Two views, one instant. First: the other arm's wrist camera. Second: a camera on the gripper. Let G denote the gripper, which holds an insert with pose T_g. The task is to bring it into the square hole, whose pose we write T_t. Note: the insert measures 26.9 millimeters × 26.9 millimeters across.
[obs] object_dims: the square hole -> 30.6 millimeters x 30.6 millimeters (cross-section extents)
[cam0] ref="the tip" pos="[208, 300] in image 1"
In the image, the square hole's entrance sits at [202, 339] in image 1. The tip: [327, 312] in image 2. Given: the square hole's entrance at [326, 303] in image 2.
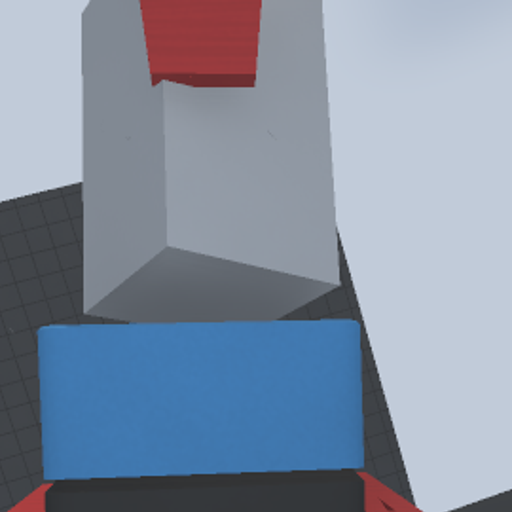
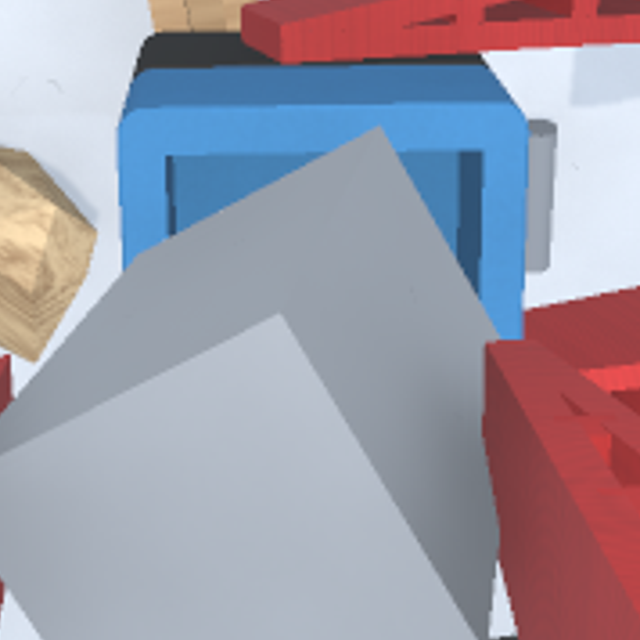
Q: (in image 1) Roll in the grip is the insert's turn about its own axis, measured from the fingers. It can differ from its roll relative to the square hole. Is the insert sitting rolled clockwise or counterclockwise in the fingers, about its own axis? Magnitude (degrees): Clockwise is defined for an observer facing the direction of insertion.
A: 30 degrees counterclockwise
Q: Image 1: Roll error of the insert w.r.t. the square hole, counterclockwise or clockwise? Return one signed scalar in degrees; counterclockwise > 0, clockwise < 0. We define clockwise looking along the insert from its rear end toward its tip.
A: 30
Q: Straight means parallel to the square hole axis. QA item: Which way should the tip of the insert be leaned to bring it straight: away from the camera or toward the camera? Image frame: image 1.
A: The tip should be leaned 12° away from the camera.
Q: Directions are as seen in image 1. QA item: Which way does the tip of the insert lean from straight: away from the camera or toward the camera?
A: The tip leans 12° toward the camera.
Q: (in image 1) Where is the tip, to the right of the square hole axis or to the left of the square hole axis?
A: Right
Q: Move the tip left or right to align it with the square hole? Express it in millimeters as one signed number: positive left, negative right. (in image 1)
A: 1.1
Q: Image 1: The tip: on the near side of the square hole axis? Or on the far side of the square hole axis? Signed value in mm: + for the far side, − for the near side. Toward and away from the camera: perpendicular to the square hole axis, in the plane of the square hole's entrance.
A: 0.2
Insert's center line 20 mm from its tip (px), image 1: [204, 171]
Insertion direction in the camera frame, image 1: [0.03, 1.00, 0.04]
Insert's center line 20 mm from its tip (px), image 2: [290, 394]
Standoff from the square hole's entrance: 5.7 mm
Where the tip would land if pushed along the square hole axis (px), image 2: [324, 292]
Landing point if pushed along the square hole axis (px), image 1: [210, 339]
